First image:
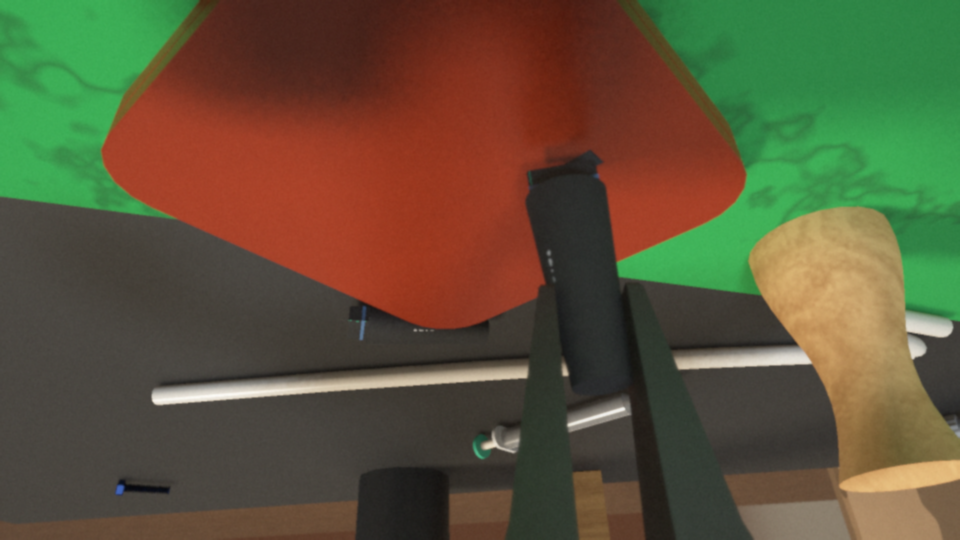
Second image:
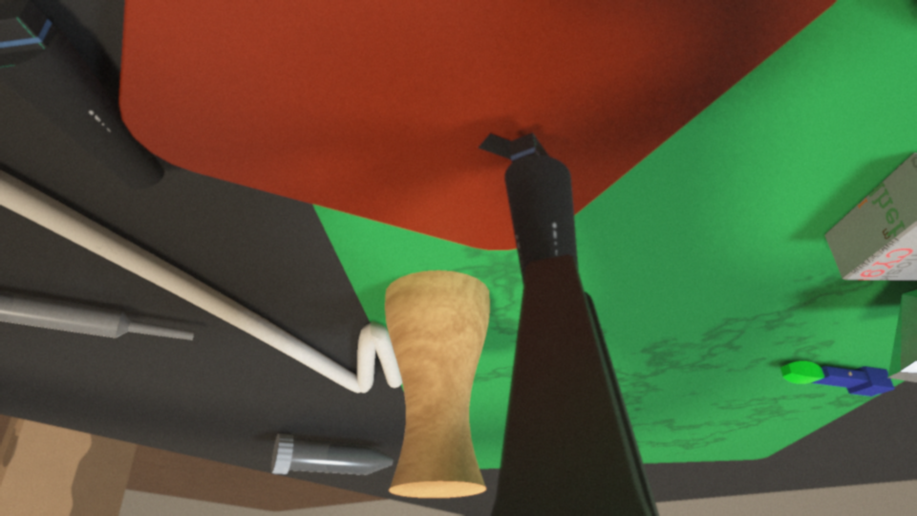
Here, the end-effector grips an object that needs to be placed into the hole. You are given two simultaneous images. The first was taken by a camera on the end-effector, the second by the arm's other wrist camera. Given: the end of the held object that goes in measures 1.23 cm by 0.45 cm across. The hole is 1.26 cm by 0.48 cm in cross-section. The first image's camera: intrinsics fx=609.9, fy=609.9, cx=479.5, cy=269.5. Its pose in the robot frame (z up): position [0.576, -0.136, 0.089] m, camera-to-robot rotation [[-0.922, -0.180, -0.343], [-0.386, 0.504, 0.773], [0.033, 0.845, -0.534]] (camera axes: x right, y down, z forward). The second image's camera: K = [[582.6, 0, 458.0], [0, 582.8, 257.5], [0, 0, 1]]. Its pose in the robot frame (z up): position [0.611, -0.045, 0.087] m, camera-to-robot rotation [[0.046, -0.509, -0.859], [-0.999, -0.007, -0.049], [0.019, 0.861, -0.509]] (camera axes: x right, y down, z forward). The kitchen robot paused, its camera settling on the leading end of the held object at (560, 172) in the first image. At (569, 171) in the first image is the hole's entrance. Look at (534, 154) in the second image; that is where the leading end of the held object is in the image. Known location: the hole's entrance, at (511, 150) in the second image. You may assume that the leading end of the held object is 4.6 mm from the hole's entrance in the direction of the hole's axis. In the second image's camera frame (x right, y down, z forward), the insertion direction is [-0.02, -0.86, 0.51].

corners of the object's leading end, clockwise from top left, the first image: (527, 170), (592, 159), (593, 174), (530, 185)
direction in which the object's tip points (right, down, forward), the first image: [-0.08, -0.84, 0.54]
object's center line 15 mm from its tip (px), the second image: (543, 222)
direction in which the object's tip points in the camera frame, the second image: [-0.04, -0.88, 0.48]
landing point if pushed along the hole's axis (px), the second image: (532, 135)
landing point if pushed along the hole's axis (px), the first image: (558, 154)
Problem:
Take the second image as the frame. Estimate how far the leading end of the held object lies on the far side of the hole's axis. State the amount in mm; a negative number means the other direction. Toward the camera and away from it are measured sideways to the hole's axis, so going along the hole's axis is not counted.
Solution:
-4
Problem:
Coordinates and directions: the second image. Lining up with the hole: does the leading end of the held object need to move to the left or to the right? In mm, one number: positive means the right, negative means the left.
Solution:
-4
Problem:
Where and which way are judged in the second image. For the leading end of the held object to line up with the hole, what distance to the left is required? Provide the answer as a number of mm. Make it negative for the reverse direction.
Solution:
4
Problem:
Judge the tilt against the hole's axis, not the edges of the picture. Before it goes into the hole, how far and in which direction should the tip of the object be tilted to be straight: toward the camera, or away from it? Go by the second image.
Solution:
2° away from the camera
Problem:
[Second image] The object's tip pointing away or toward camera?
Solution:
toward
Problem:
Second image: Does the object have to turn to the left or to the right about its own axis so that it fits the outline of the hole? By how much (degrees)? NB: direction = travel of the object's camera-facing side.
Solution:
31 degrees left
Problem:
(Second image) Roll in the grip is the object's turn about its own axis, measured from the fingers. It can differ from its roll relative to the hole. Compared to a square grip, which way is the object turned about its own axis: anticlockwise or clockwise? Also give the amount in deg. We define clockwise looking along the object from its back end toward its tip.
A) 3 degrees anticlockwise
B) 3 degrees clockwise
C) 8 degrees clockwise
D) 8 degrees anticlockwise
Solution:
D
